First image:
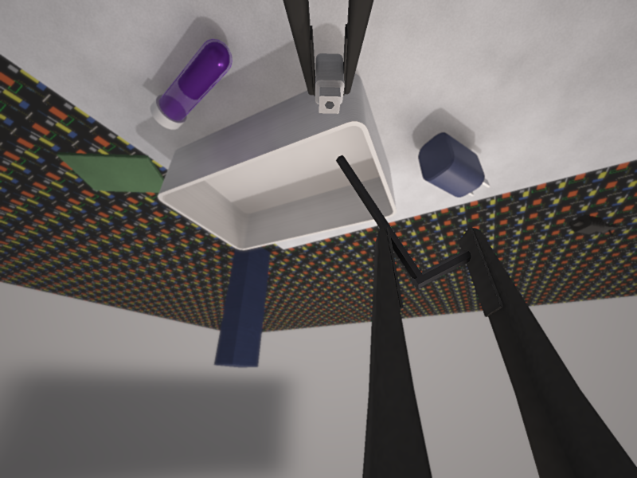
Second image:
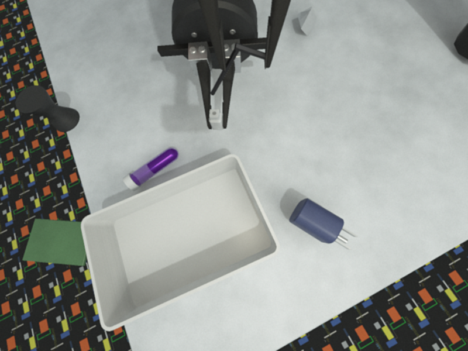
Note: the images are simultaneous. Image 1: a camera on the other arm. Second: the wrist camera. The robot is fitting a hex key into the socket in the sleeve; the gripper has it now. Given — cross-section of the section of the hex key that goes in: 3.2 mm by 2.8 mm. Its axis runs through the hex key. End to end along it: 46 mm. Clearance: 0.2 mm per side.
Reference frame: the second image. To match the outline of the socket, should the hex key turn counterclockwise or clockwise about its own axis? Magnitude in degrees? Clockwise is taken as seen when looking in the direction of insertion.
Hard to tell from this view: probably between 28° clockwise and 3° counterclockwise. I'd look again from closer, or from another side.
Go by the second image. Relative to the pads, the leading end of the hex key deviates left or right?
left
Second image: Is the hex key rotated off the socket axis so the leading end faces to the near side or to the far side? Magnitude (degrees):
far side, 10°
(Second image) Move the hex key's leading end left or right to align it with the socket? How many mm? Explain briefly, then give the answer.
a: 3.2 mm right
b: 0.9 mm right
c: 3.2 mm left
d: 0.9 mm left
Leading end at [212, 93], socket at [214, 113]
Gap along the axis ≈ 25.9 mm
Pushed straight in, it lands at [217, 112]
Its miss has a component of 3.8 px right
Scale that way ≈ 1.2 px/mm
Offset = 3.8 / 1.2 = 3.2 mm
=> c
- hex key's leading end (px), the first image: [339, 158]
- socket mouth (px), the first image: [329, 105]
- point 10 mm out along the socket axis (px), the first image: [329, 124]
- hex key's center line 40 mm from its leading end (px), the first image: [409, 264]
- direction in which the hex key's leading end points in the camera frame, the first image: [-0.44, -0.82, 0.36]
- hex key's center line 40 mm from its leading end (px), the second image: [234, 53]
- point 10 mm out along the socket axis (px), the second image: [212, 106]
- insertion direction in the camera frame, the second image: [0.07, 0.19, 0.98]
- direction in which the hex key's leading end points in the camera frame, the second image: [-0.39, 0.14, 0.91]
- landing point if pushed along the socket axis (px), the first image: [337, 103]
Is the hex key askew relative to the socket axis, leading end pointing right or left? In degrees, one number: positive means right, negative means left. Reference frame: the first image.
-26
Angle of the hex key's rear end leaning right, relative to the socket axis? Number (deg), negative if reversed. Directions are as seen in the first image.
26
